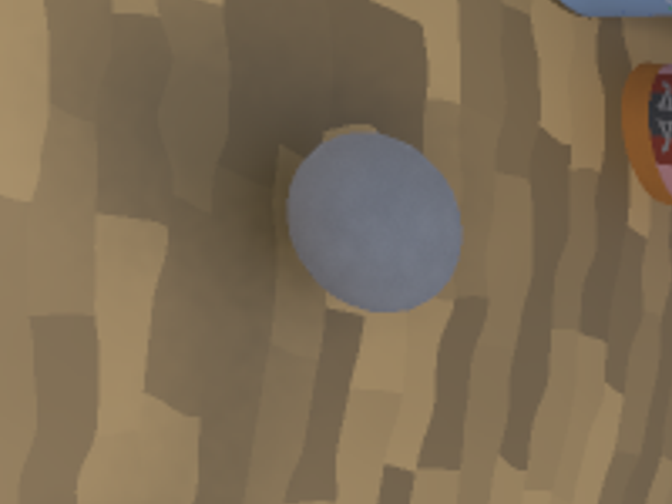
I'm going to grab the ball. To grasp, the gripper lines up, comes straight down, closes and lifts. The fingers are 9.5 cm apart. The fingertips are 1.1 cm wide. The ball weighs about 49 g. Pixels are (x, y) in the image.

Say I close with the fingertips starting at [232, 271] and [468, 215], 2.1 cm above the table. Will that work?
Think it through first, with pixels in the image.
Way in: clear.
The fingers overlap it by 3.3 cm from their tips.
Width at the pads: 5.3 cm
Once gripped, the pads press on it head-on.
Weight: about 49 g
Center of mass: [374, 222], 0.5 cm horizontally from the middle of where it's gripped
The pads can hold that.
Answer: Yes
